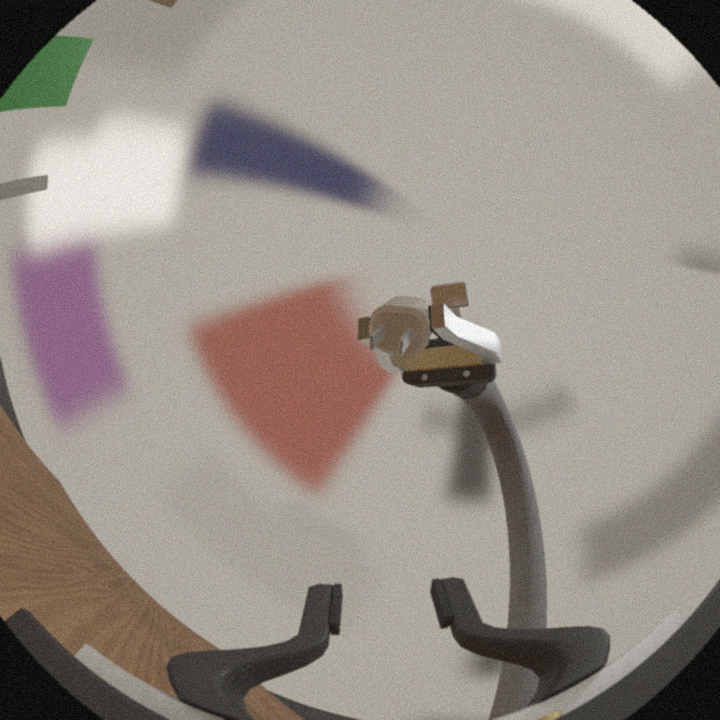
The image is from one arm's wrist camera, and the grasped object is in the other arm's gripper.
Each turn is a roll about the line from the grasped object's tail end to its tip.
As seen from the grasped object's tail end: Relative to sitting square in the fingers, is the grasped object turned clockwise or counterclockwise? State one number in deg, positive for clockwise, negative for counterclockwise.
-18
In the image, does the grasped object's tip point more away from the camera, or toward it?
Toward
